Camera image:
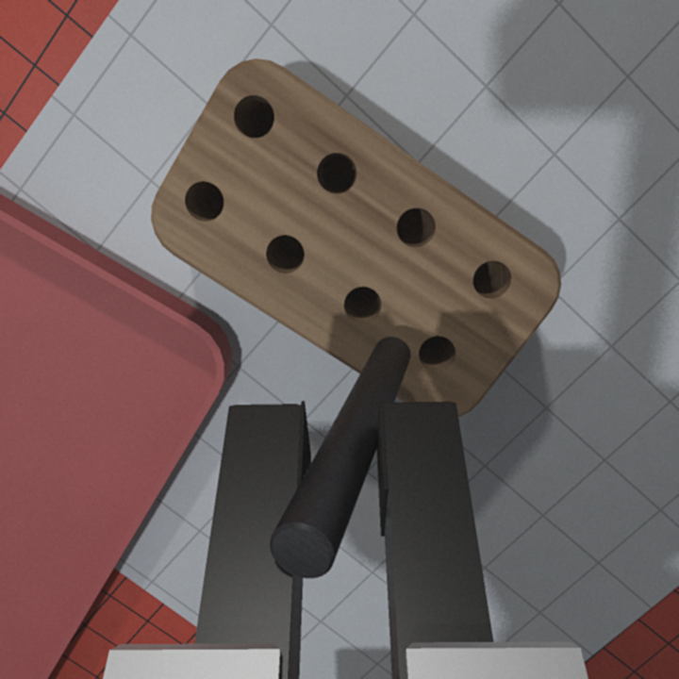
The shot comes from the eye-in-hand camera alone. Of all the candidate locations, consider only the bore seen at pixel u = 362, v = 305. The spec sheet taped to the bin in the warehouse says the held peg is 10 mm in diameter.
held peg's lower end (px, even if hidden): [392, 353]
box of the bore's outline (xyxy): [343, 286, 381, 323]
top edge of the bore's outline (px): [362, 286]
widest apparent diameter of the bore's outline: 38 px
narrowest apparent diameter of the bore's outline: 37 px
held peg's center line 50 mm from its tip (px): [348, 448]
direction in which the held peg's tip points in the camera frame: [0.25, -0.34, 0.91]
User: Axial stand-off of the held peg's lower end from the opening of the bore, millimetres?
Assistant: Unclear when looking along the axis: roughly 0 to 14 mm. A look from the side would help.
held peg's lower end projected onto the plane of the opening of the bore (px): [390, 344]
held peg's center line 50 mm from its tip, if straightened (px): [412, 431]
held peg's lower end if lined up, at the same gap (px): [363, 312]
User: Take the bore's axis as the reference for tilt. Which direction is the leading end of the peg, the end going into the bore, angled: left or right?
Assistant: right
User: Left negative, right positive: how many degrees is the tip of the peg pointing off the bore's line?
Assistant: 14°
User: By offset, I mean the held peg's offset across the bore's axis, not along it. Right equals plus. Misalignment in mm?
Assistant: 8 mm
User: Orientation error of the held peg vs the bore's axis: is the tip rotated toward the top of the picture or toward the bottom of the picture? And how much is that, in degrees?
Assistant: up, 5°
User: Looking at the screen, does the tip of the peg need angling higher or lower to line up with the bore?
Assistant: Lower
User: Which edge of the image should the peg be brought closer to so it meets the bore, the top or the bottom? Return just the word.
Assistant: top
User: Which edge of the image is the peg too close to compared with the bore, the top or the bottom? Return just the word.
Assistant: bottom
